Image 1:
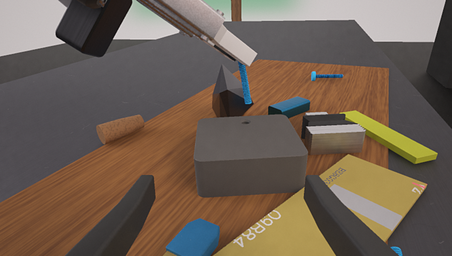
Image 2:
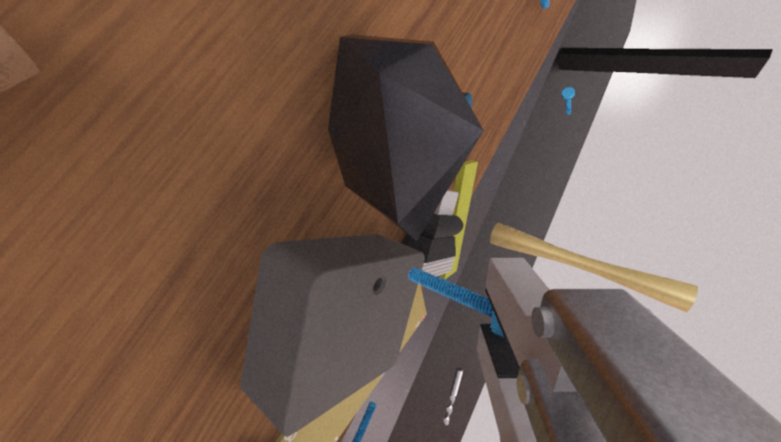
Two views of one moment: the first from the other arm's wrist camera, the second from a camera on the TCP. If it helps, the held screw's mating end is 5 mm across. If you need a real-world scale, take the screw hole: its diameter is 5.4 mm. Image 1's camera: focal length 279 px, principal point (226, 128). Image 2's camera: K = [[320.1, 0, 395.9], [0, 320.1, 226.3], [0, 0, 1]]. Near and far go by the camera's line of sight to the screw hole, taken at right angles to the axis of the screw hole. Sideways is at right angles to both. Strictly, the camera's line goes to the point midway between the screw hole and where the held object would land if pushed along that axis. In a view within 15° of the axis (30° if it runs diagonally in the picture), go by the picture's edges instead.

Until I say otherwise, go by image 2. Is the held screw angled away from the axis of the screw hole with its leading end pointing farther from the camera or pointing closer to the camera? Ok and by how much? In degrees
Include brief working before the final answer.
Leading end at (412, 273)
20 mm back along its center line: (460, 294)
If it were straight, that would be at (463, 297)
The difference has a component of 3.3 px closer to the camera
At about 0.98 px/mm, that's 3.3 / 0.98 = 3.4 mm
Its tail end leans asin(3.4 / 20) = 10° that way, so its leading end points farther from the camera
So: farther, 10 degrees
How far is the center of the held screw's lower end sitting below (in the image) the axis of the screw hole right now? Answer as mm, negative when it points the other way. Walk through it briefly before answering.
Leading end at (412, 273), screw hole at (379, 285)
Gap along the axis ≈ 10.4 mm
Pushed straight in, it lands at (390, 262)
Its miss has a component of 25.0 px up in the image
Scale that way ≈ 2.72 px/mm
Offset = 25.0 / 2.72 = 9.2 mm
So: -9.2
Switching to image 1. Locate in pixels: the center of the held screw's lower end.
(248, 103)
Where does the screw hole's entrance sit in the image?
(245, 121)
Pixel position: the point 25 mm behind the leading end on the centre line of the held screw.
(242, 68)
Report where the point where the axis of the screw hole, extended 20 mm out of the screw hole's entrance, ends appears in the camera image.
(245, 94)
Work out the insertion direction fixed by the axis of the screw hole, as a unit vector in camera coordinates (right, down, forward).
[0.04, 0.90, 0.43]
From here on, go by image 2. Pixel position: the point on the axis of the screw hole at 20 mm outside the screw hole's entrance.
(424, 309)
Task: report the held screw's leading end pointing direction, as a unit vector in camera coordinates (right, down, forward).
[-0.71, -0.23, 0.67]
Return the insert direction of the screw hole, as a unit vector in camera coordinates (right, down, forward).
[-0.79, -0.31, 0.54]
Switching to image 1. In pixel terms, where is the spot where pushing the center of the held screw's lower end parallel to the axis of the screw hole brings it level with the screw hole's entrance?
(248, 116)
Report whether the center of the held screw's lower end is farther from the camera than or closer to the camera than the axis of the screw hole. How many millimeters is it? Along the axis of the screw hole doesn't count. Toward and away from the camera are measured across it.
farther, 8.9 mm
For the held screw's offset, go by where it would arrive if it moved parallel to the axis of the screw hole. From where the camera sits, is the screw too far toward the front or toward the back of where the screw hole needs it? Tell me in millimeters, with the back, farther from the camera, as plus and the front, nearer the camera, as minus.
+8.9 mm
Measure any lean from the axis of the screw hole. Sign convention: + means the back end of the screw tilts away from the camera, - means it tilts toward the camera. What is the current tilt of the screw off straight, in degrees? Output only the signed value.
+4
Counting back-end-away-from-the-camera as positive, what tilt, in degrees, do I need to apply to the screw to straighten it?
-4 degrees
